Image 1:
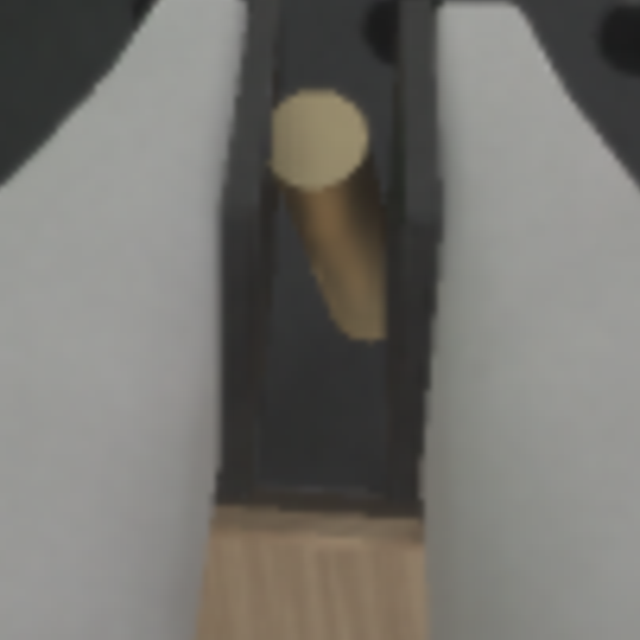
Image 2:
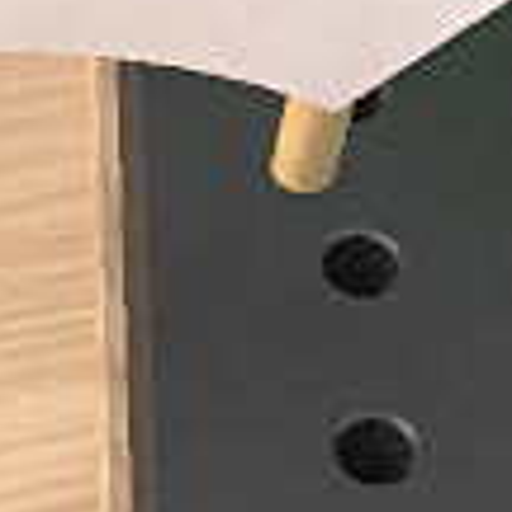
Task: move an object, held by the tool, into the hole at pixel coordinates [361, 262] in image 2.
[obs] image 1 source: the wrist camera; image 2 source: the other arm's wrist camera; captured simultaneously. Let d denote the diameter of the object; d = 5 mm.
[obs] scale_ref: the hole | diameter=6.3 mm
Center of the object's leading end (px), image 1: (369, 304)
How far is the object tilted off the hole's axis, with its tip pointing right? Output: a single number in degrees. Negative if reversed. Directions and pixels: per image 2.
2
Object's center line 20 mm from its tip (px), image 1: (339, 213)
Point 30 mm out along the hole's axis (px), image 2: (453, 13)
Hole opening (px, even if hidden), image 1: (390, 250)
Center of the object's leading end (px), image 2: (302, 169)
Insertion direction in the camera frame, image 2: [-0.05, 0.40, 0.91]
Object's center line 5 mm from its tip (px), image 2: (314, 124)
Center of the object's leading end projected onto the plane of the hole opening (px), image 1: (369, 342)
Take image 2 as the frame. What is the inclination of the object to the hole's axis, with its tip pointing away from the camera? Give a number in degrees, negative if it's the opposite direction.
-4
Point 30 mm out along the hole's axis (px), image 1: (396, 97)
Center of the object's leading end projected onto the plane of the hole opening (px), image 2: (277, 249)
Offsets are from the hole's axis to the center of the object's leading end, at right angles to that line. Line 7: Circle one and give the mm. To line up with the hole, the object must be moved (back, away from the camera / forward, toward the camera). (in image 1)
Back, away from the camera, 7 mm
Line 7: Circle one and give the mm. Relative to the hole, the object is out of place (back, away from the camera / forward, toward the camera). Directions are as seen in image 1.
Forward, toward the camera, 7 mm
